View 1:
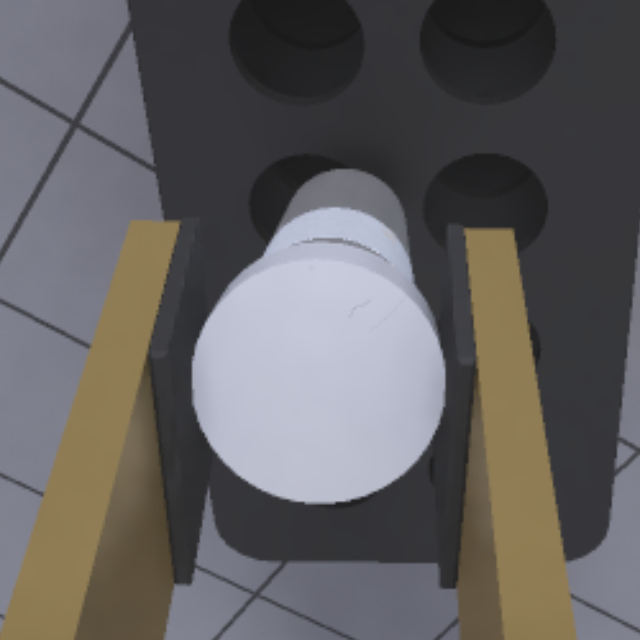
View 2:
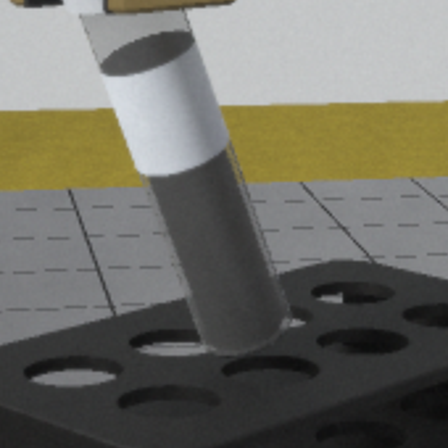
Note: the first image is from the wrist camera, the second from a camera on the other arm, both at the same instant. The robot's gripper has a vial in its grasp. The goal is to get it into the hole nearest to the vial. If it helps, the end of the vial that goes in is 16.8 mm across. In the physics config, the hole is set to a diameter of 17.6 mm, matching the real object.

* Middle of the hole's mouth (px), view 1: (310, 209)
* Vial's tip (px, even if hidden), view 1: (345, 229)
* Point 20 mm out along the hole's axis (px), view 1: (295, 288)
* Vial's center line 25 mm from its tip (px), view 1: (339, 262)
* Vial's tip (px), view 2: (249, 333)
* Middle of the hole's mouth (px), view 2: (271, 369)
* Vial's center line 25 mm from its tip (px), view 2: (205, 214)
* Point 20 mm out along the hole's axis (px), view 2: (271, 260)
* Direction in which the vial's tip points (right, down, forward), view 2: [0.27, 0.87, 0.41]
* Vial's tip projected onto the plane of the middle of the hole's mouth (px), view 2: (249, 363)
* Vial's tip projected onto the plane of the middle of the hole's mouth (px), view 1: (348, 208)
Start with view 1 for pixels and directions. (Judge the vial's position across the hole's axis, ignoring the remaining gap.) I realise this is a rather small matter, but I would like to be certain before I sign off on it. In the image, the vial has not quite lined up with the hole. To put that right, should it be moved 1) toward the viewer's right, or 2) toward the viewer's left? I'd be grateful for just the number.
2
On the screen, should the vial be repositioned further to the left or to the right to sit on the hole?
It should be repositioned further to the left.
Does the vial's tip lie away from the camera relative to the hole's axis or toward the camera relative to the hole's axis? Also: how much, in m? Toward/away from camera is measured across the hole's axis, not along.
0.0013 m toward
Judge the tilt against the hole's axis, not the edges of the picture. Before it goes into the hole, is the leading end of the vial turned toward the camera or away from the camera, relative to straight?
away
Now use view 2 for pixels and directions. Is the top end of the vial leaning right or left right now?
Left
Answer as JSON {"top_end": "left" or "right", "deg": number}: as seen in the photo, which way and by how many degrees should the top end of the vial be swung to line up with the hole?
{"top_end": "right", "deg": 18}
